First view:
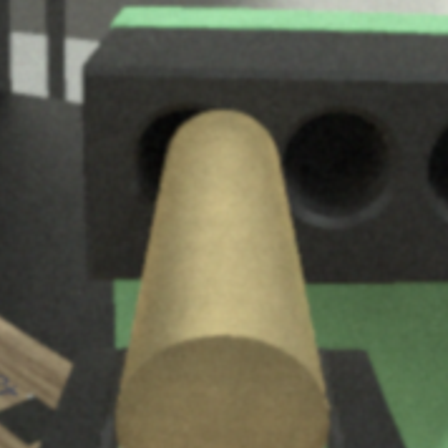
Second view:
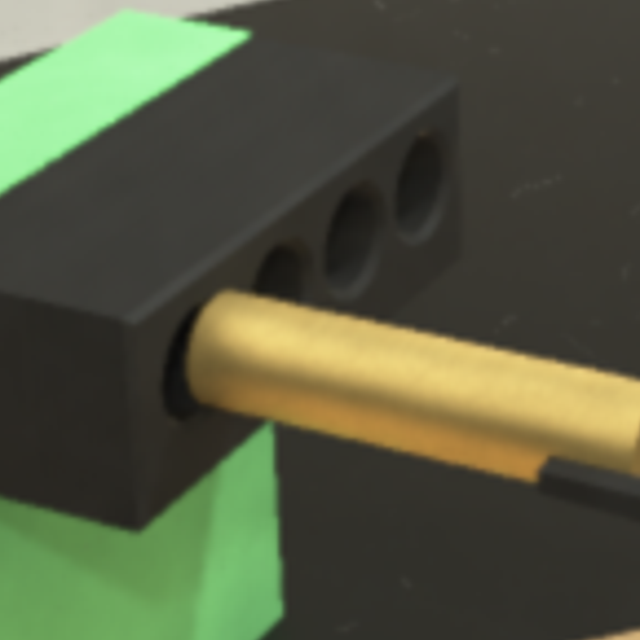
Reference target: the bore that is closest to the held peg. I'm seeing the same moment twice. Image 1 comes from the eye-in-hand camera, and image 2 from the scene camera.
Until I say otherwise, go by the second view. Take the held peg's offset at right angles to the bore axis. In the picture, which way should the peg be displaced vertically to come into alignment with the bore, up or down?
Down
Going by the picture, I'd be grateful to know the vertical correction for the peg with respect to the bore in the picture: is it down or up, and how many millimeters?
Down, 4 mm
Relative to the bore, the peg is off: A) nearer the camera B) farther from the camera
B
